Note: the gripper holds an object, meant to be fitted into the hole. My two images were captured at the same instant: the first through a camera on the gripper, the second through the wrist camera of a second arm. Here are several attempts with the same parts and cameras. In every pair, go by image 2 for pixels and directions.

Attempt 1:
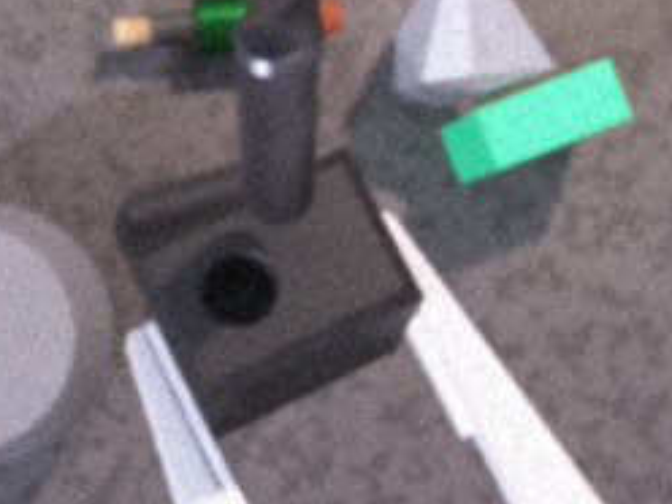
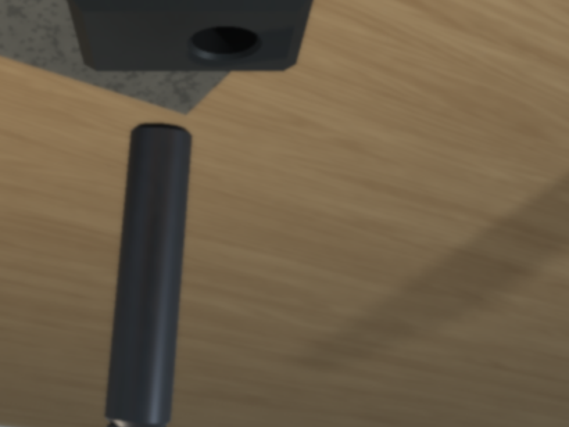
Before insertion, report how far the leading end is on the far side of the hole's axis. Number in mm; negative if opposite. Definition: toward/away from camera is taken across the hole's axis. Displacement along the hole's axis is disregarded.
7.4
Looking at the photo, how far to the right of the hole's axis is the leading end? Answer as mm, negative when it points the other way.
-9.7
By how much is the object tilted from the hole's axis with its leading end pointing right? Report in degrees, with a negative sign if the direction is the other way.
4.3

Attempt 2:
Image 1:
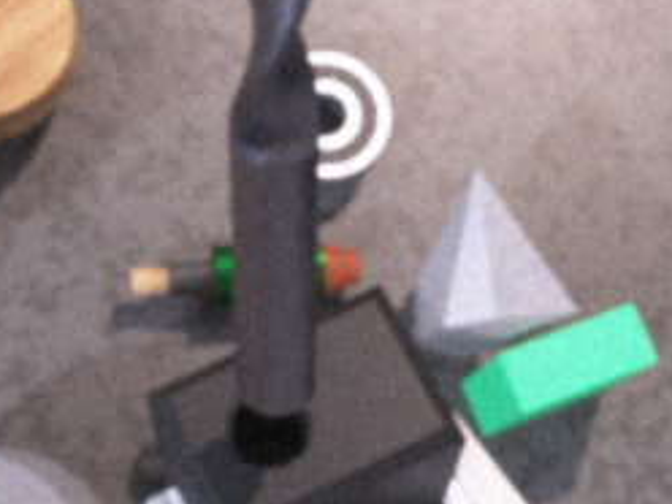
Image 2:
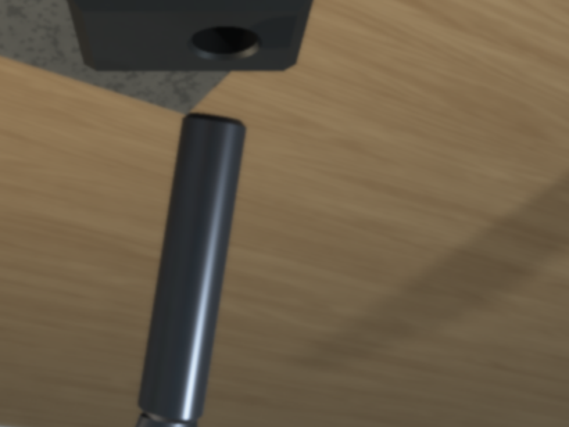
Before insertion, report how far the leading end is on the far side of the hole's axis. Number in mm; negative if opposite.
0.9
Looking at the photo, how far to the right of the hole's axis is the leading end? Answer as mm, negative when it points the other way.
-1.5
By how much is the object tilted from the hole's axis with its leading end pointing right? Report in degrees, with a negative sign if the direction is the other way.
9.6

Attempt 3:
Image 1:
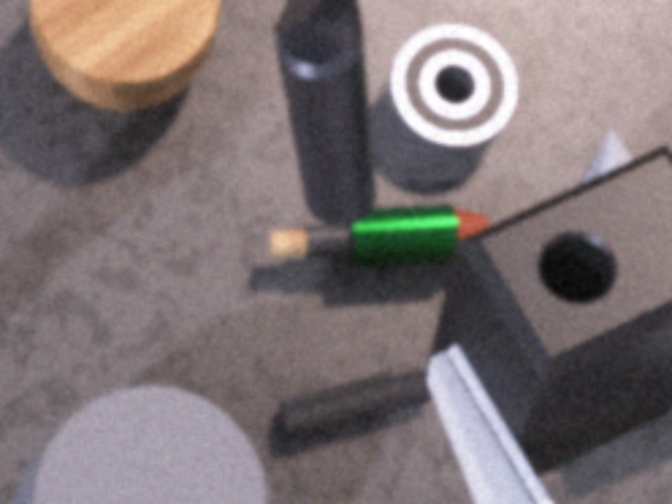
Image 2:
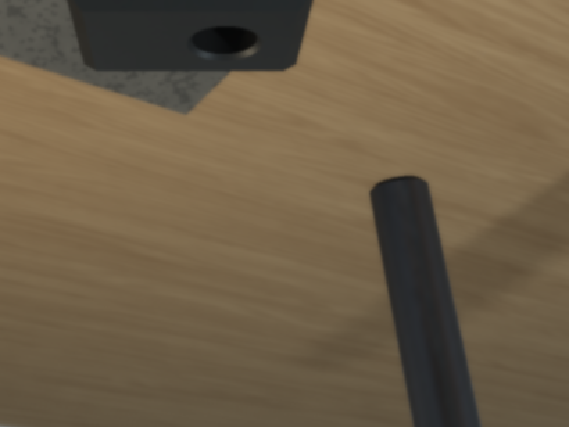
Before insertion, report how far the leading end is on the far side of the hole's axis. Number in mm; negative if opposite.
22.6
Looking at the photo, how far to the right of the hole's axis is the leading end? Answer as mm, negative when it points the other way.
26.0
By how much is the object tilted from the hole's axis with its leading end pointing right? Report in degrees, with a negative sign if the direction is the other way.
-5.7

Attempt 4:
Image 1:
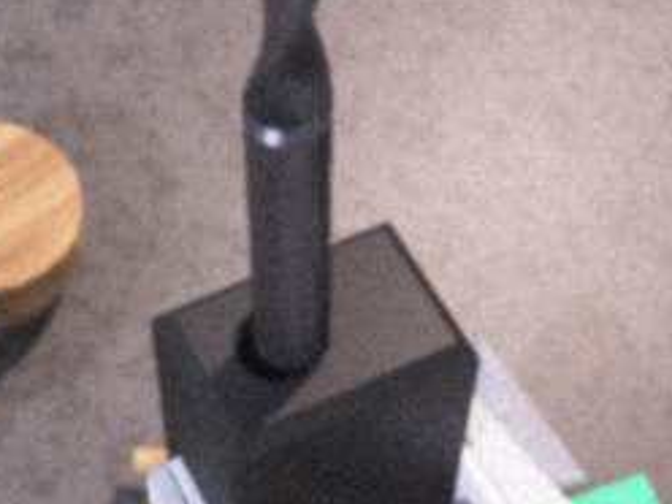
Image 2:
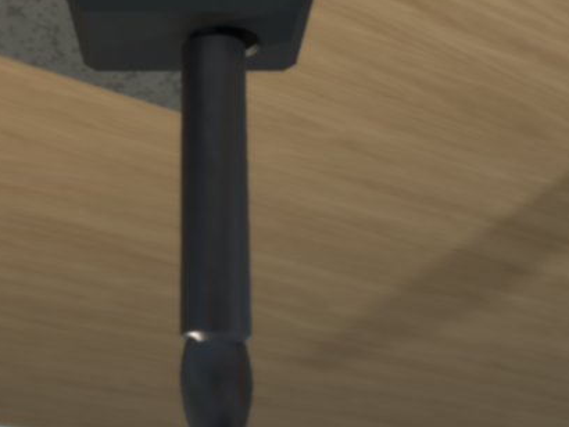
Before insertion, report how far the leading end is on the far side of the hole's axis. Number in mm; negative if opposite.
-1.0
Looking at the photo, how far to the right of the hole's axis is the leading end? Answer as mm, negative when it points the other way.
-1.7
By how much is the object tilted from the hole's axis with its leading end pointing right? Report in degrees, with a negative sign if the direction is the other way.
0.2
